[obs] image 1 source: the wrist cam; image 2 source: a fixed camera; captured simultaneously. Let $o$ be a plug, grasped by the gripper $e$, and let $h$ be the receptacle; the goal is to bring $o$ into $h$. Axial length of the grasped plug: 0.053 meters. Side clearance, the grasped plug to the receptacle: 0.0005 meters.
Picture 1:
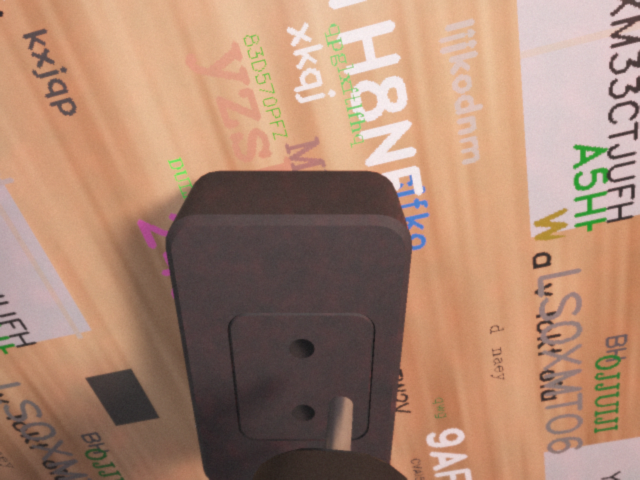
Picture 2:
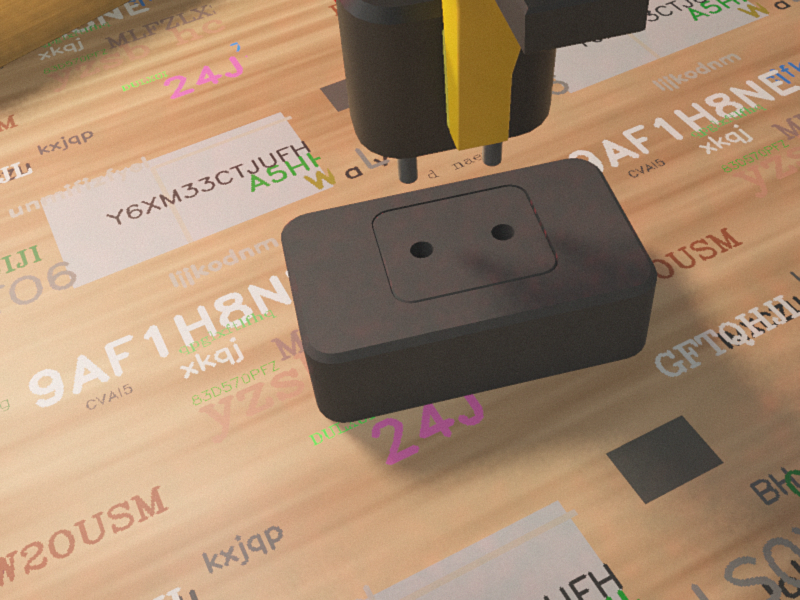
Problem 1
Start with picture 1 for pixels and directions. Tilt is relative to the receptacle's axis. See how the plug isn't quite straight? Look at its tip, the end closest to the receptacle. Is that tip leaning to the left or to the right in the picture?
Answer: Right
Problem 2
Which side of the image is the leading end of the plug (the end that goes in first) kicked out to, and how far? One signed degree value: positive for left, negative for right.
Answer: -6°
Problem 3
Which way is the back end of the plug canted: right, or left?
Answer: It's canted left.
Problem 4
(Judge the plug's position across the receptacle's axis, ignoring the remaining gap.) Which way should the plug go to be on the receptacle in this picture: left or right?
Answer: left
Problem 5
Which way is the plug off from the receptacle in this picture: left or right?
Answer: right
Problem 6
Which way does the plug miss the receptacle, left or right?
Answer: right
